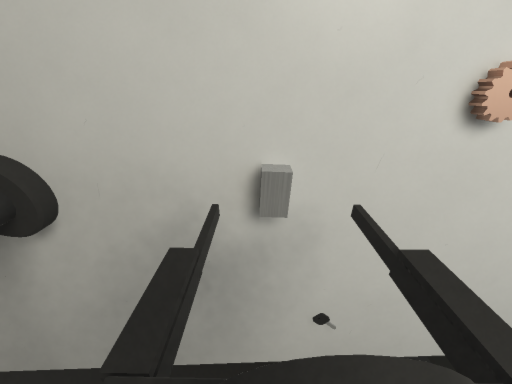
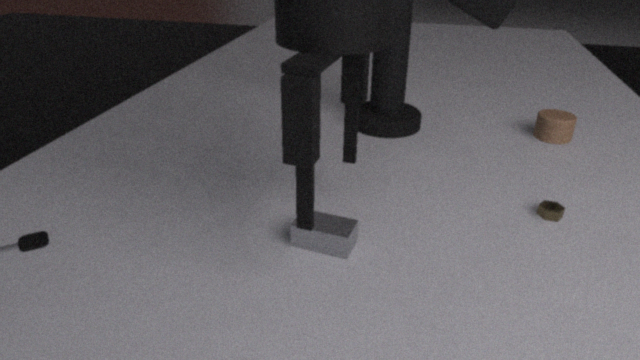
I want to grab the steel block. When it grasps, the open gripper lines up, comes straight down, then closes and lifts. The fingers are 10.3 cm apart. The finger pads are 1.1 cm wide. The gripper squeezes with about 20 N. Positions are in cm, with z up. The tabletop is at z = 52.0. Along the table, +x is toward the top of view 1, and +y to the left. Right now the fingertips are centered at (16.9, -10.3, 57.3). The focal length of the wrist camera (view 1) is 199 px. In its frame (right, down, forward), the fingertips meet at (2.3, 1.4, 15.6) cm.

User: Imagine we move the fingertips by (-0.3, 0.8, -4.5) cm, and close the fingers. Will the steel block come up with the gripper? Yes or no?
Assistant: Yes

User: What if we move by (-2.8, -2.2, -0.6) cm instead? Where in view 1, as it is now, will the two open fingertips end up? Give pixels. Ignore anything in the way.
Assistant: (248, 233) and (367, 234)

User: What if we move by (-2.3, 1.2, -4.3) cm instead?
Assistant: (217, 205) and (317, 205)

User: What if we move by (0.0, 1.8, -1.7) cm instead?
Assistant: (201, 198) and (321, 198)

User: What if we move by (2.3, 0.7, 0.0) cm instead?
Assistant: (207, 182) and (349, 182)

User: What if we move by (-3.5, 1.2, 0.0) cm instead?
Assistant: (209, 243) and (328, 244)

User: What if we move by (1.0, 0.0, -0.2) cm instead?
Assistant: (218, 196) and (352, 196)

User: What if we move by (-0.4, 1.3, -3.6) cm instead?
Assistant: (212, 192) and (321, 192)

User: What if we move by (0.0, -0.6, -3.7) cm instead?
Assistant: (232, 189) and (341, 189)
